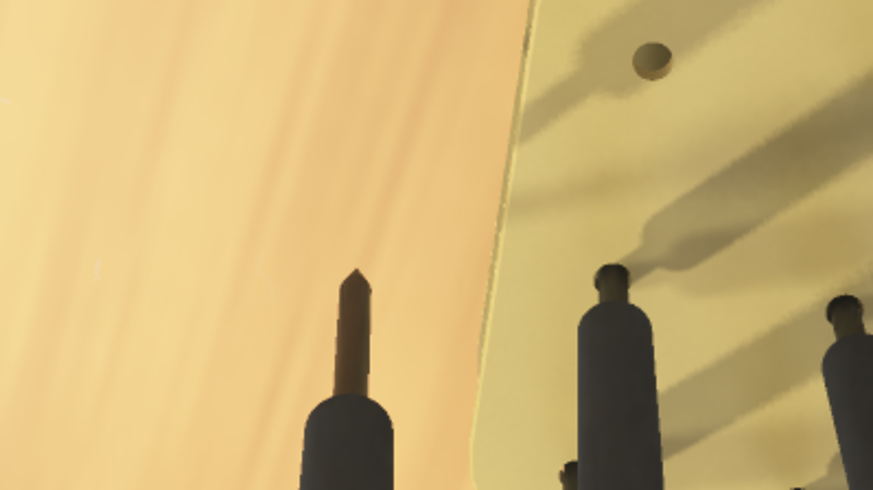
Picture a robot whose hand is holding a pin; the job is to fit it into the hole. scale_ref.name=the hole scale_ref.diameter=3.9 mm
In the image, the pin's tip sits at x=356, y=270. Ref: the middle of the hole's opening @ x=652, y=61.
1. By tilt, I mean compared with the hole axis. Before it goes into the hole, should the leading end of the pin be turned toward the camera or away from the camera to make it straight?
toward
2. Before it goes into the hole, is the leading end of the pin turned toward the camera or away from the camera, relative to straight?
away
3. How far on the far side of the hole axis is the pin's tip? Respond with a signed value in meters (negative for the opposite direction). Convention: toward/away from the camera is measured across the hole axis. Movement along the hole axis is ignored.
0.0213
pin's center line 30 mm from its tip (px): x=349, y=427
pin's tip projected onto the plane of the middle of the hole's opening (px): x=363, y=240
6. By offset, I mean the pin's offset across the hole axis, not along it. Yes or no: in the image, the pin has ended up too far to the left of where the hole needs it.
Yes
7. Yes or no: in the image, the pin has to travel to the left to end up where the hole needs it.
No
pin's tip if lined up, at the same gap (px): x=655, y=86
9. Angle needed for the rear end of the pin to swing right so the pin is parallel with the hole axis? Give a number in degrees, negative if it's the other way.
-5
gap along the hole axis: 0.0063 m
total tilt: 6 degrees
